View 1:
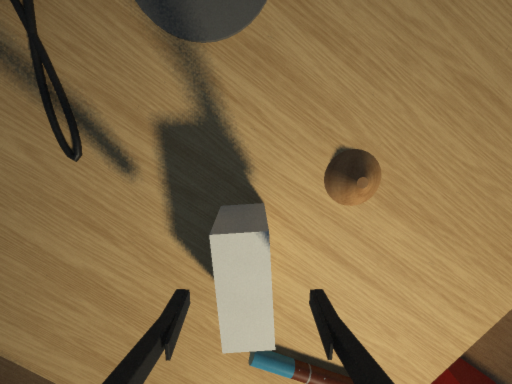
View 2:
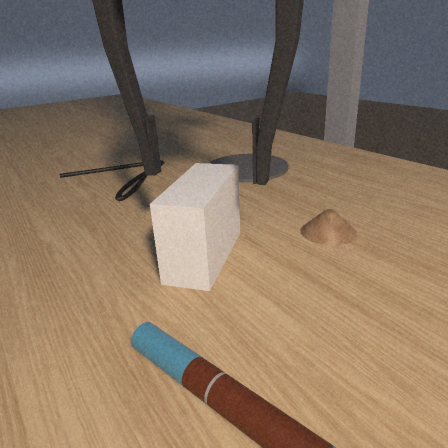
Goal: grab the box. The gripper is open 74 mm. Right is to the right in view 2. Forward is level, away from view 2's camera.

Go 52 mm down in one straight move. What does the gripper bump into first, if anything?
Nothing
